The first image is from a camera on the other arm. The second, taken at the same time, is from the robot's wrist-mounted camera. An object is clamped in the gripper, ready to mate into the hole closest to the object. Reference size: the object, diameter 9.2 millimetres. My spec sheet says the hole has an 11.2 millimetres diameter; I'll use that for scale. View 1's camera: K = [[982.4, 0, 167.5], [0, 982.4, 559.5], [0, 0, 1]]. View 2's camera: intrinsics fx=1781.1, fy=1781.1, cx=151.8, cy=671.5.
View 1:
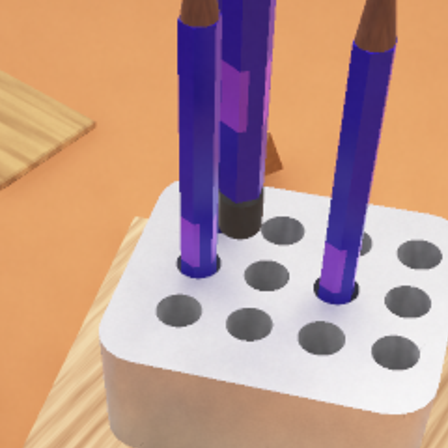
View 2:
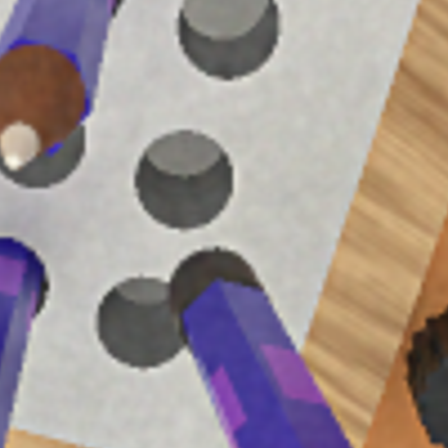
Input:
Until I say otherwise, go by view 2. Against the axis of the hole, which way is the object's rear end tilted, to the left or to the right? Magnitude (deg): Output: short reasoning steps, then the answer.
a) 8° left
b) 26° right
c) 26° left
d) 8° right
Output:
Leading end at (211, 289)
30 mm back along its center line: (264, 398)
If it were straight, that would be at (217, 396)
The difference has a component of 46.8 px to the right
At about 11.79 px/mm, that's 46.8 / 11.79 = 4.0 mm
Its rear end leans asin(4.0 / 30) = 8° that way, so its leading end points to the left
Final answer: d

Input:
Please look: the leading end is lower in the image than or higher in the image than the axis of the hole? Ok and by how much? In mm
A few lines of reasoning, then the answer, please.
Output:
Leading end at (211, 289), hole at (184, 180)
Gap along the axis ≈ 30.2 mm
Pushed straight in, it lands at (206, 210)
Its miss has a component of 29.9 px toward the bottom of the picture
Scale that way ≈ 8.82 px/mm
Offset = 29.9 / 8.82 = 3.4 mm
Final answer: Lower, 3.4 mm

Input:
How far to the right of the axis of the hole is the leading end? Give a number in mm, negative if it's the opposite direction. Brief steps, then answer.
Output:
Leading end at (211, 289), hole at (184, 180)
Gap along the axis ≈ 30.2 mm
Pushed straight in, it lands at (206, 210)
Its miss has a component of 22.8 px to the right
Scale that way ≈ 8.79 px/mm
Offset = 22.8 / 8.79 = 2.6 mm
Final answer: 2.6
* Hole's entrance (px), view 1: (249, 324)
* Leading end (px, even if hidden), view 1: (240, 226)
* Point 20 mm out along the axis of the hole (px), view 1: (253, 256)
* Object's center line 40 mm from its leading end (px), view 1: (247, 56)
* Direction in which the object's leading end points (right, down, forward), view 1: [0.04, 0.42, 0.91]
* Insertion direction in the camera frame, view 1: [0.02, 0.54, 0.84]
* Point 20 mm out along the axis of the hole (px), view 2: (185, 228)
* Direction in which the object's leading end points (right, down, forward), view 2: [-0.12, -0.49, 0.86]
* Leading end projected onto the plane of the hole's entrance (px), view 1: (235, 332)
